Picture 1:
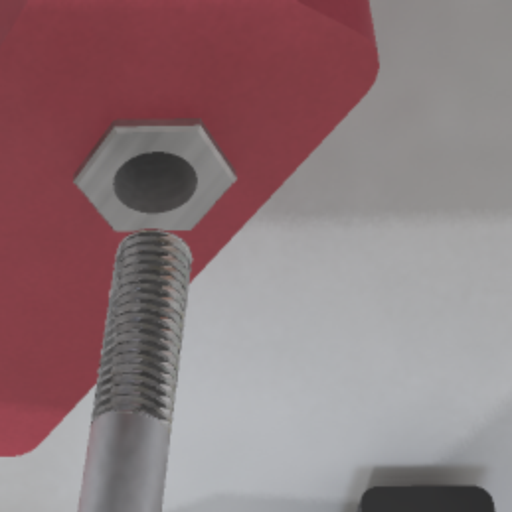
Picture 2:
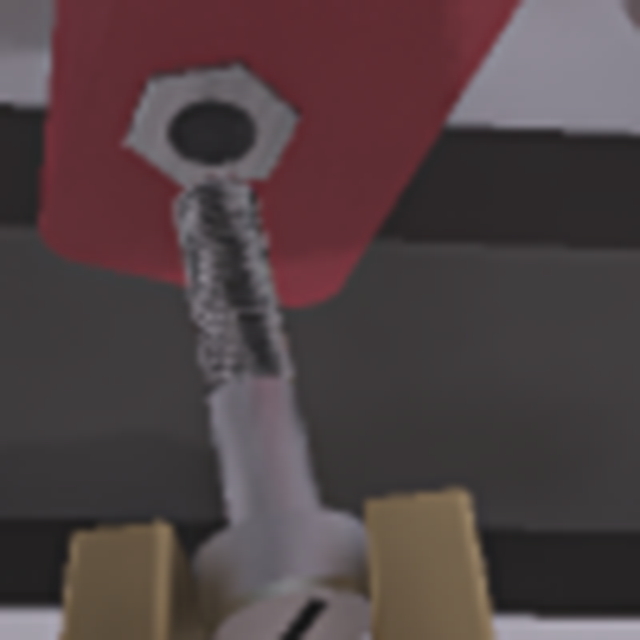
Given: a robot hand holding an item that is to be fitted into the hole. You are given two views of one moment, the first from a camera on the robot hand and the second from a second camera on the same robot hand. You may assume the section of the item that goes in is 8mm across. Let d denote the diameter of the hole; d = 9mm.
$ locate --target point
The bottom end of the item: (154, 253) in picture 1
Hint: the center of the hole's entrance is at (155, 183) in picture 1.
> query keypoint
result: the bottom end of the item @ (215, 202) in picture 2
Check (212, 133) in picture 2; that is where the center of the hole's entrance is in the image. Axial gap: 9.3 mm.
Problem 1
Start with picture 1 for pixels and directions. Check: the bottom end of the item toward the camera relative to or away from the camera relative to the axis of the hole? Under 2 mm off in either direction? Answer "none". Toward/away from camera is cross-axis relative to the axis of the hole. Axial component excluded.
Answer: none
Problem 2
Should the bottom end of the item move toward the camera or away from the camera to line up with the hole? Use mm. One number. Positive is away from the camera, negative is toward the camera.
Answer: -0.5
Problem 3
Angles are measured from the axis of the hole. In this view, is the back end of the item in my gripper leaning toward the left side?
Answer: Yes
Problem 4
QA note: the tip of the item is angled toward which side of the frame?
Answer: Right
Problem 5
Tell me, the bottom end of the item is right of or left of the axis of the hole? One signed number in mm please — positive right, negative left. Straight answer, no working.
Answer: -0.5
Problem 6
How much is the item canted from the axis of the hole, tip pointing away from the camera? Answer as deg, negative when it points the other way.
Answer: +1
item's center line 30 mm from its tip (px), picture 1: (121, 494)
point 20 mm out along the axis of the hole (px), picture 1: (163, 331)
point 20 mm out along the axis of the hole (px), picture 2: (212, 296)
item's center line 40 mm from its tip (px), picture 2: (284, 567)
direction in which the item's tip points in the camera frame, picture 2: [-0.17, -0.87, 0.47]
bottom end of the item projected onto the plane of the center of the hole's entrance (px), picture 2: (215, 129)
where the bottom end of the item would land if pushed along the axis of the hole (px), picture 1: (151, 187)
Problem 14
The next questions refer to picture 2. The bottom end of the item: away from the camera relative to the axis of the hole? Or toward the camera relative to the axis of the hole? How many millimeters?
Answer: toward, 0.6 mm
